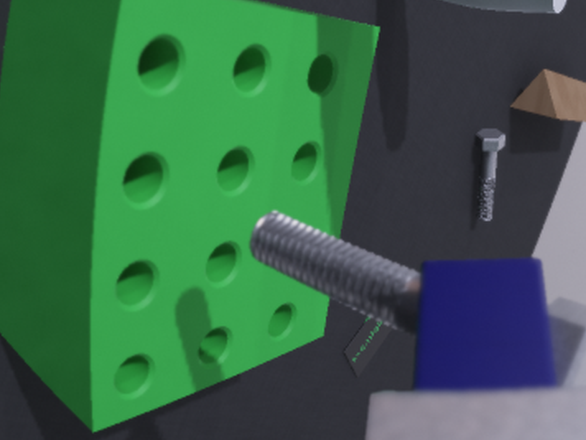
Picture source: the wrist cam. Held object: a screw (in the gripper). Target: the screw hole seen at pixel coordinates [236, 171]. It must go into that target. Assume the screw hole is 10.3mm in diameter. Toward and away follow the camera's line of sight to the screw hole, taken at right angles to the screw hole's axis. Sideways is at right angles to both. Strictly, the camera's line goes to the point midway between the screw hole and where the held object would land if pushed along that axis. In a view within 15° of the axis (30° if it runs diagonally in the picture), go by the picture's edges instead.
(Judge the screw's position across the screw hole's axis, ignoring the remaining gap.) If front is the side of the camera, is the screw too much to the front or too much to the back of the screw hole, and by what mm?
Too much to the front, 18.2 mm.

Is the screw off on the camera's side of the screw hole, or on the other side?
the camera's side

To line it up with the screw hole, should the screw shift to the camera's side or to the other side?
the other side

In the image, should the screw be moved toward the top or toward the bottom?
Top
